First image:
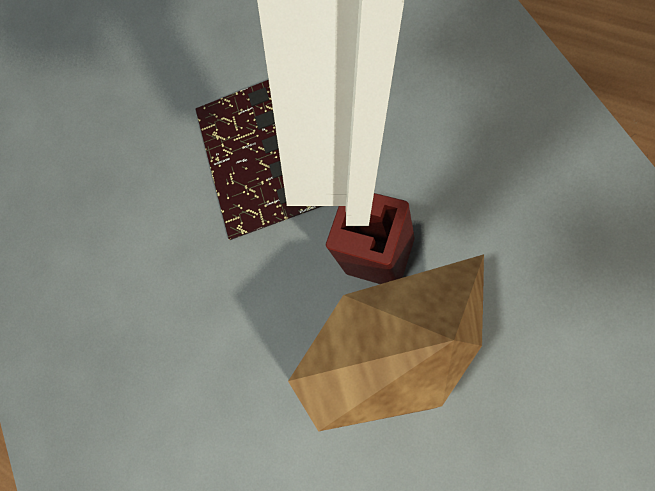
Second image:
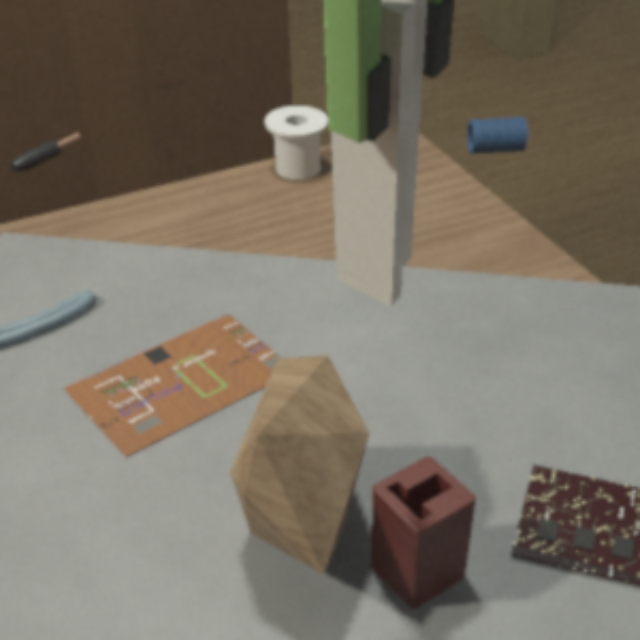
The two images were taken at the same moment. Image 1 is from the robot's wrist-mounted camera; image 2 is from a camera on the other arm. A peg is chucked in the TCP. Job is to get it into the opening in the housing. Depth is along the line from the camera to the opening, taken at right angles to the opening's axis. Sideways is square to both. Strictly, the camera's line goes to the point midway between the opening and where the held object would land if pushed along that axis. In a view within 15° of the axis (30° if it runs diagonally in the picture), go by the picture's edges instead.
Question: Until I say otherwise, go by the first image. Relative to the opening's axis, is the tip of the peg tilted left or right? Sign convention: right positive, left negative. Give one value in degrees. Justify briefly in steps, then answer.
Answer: Tip at (327, 189)
50 mm back along its center line: (327, 14)
If it were straight, that would be at (256, 55)
The difference has a component of 82.3 px right
At about 7.17 px/mm, that's 82.3 / 7.17 = 11.5 mm
Its upper end leans asin(11.5 / 50) = 13° that way, so its tip points left
Answer: -13
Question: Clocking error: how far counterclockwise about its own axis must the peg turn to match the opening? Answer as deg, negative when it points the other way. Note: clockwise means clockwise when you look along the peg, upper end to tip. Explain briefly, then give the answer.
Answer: Across its tip, its midline runs from (287, 189) to (367, 189)
Matched to the opening, that would run from (290, 178) to (365, 201)
So it's rolled about 20° counterclockwise
Answer: -20
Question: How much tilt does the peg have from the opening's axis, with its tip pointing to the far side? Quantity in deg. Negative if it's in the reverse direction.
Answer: -2
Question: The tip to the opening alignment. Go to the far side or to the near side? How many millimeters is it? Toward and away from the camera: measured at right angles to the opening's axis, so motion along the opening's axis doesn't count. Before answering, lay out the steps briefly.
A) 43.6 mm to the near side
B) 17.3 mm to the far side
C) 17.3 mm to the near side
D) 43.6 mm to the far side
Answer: The first image: tip at (327, 189), opening at (366, 224)
The second image: tip at (381, 272), opening at (424, 491)
Let g be the gap along the axis, d the offset away from the first image's camera, and s the offset to the right in the first image
s ≈ -5.9 mm
In the first image it looks 10.6 mm out along the axis: 0.34 g + 0.94 d + 0.04 s = 10.6
In the second image it looks 59.8 mm out along the axis: 0.68 g - 0.07 d - 0.73 s = 59.8
Solving: g = 79.8 mm, d = -17.3 mm
Answer: B
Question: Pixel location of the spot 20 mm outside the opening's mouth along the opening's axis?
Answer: (359, 205)
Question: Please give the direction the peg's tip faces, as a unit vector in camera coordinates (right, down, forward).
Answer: [0.00, 0.40, 0.92]
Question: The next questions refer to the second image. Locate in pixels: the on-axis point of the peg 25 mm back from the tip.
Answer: (383, 204)
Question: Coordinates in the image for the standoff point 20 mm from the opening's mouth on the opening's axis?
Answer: (427, 448)
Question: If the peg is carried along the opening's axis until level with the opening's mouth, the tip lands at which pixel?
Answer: (376, 471)
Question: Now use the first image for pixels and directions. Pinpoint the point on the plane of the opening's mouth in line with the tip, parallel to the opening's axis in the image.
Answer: (371, 272)
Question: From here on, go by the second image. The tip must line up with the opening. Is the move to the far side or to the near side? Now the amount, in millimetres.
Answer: near side, 8.2 mm
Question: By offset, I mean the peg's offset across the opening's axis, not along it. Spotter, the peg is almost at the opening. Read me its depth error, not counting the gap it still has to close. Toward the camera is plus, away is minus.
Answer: -8.2 mm
